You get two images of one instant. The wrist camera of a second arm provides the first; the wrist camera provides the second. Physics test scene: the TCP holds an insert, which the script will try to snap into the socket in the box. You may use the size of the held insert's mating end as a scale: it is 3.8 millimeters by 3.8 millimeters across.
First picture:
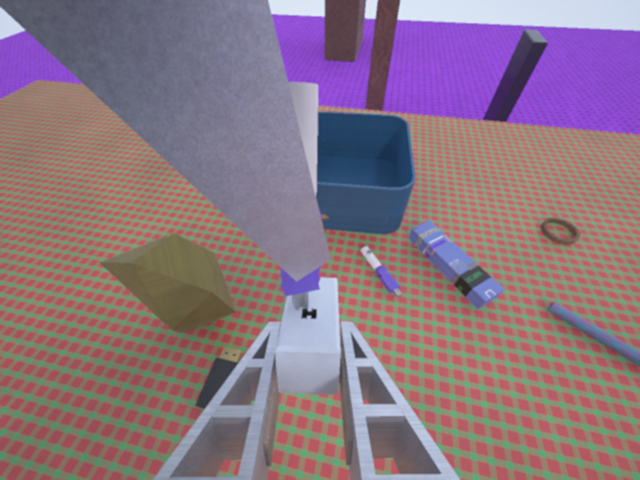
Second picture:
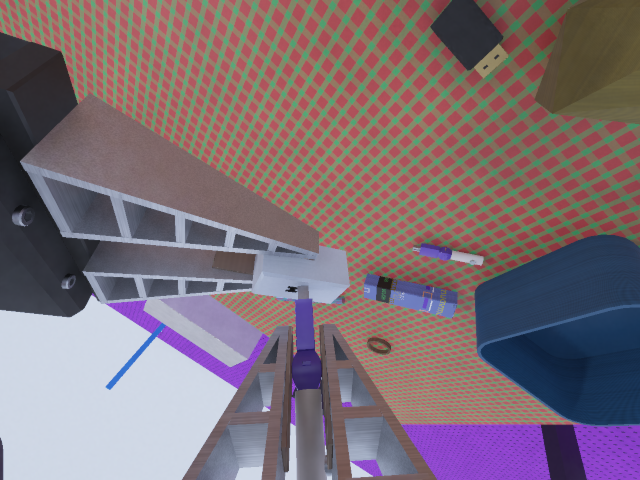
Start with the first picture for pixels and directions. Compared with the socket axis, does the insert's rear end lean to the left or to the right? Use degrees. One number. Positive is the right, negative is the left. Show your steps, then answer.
Tip at (300, 305)
50 mm back along its center line: (298, 119)
If it were straight, that would be at (295, 119)
The difference has a component of 2.8 px to the right
At about 4.63 px/mm, that's 2.8 / 4.63 = 0.6 mm
Its rear end leans asin(0.6 / 50) = 1° that way, so its tip points to the left
So: 1

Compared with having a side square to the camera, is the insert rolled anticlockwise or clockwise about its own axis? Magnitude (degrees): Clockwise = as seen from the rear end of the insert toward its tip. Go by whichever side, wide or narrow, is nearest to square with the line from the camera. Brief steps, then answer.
Across its tip, its midline runs from (293, 307) to (306, 304)
Square to the camera, that would run from (293, 305) to (306, 305)
So it's rolled about 17° anticlockwise
So: Anticlockwise, 17°

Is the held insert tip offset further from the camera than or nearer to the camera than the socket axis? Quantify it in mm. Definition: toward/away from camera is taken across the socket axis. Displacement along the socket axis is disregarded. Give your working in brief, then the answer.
The first picture: tip at (300, 305), socket at (309, 313)
The second picture: tip at (303, 287), socket at (292, 289)
Let g be the gap along the axis, d the offset away from the first picture's camera, and s the offset to the right in the first picture
s ≈ -2.6 mm
In the first picture it looks 2.3 mm out along the axis: 0.76 g + 0.65 d + 0.01 s = 2.3
In the second picture it looks 3.8 mm across the axis (right is positive): 0.97 d - 0.23 s = 3.8
Solving: g = 0.2 mm, d = 3.3 mm
So: Further, 3.3 mm

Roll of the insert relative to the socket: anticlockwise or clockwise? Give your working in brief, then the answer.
Across its tip, its midline runs from (293, 307) to (306, 304)
Matched to the socket, that would run from (293, 305) to (306, 305)
So it's rolled about 22° anticlockwise
So: Anticlockwise

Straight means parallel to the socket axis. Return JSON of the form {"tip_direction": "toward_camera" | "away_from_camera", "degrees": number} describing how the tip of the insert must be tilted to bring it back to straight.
{"tip_direction": "away_from_camera", "degrees": 2}

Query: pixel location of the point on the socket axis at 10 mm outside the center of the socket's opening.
(309, 284)

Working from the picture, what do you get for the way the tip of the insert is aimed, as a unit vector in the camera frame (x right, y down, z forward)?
[-0.02, 0.92, 0.40]

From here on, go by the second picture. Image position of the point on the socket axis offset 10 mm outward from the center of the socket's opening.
(292, 316)

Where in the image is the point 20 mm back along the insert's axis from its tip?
(305, 346)

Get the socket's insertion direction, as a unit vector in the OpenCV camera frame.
[-0.05, -0.81, 0.59]

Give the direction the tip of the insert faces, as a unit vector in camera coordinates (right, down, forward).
[-0.08, -0.82, 0.57]

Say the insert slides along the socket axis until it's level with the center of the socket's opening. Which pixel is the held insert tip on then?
(303, 287)

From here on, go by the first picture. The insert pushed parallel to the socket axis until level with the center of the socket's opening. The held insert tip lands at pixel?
(300, 306)

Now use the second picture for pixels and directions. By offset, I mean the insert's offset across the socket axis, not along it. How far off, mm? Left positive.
-3.8 mm

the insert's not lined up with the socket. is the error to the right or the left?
to the right

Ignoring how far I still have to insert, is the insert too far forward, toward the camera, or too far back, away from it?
It's too far forward.

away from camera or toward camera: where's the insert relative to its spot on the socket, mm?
toward camera, 1.7 mm
